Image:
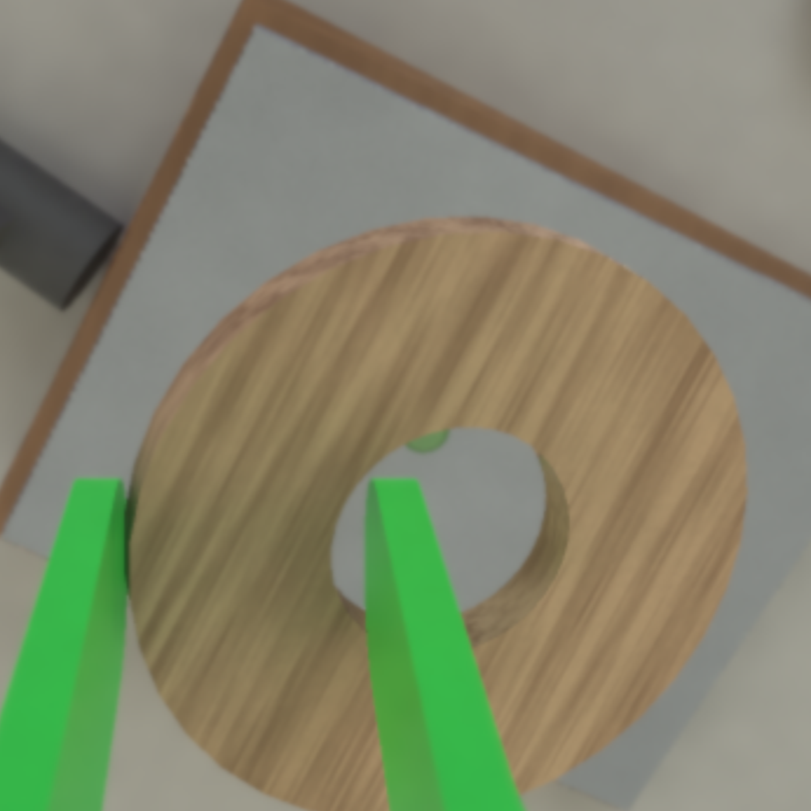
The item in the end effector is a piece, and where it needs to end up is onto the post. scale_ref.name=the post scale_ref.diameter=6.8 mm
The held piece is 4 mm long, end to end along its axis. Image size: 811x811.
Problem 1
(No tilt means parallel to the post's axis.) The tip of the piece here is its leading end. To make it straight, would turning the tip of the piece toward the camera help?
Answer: No
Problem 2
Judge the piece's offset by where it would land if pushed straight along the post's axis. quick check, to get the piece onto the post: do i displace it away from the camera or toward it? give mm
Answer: away from the camera, 26.9 mm
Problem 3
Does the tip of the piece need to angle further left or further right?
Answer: Further right
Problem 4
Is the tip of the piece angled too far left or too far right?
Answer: Too far left
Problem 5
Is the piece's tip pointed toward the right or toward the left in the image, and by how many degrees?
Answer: Toward the left, 11°
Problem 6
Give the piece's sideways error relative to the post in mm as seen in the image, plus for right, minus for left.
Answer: -1.5 mm
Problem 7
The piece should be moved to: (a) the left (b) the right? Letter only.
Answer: b
